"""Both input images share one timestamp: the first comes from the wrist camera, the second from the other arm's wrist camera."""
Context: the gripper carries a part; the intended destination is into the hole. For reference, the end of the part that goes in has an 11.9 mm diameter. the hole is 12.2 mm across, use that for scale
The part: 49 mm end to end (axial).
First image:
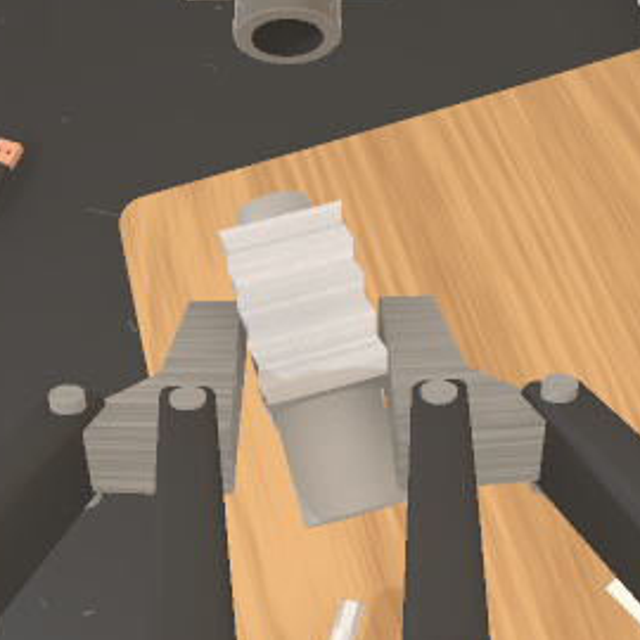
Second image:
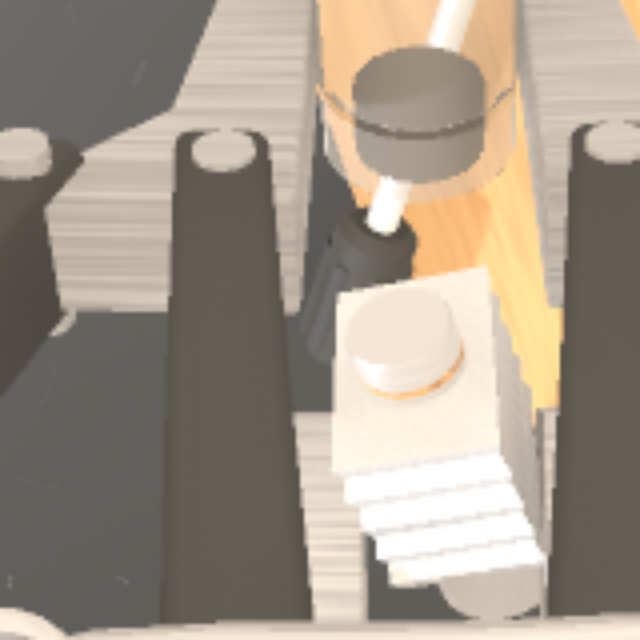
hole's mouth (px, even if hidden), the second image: [420, 140]
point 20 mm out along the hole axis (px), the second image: [423, 287]
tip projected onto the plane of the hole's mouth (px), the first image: [271, 47]
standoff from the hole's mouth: 28.8 mm
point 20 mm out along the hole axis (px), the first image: [289, 147]
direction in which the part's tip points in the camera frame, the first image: [-0.26, -0.85, 0.45]
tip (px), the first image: [272, 207]
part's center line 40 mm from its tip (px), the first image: [342, 456]
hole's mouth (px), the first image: [287, 38]

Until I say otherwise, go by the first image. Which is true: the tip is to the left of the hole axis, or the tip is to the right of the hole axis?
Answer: left

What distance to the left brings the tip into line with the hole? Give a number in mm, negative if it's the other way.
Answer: -2.7

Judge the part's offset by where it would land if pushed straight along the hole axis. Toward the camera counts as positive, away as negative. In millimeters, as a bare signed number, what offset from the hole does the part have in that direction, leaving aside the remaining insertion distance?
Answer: -2.9

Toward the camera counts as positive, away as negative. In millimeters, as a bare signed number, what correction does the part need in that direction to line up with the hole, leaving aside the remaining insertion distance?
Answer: 2.9
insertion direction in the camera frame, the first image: [-0.02, -0.88, 0.47]
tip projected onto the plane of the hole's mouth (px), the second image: [389, 122]
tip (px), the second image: [397, 325]

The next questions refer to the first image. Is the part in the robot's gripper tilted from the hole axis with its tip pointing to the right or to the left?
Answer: left

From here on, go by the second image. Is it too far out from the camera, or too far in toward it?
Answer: Too far out from the camera, 2.8 mm.
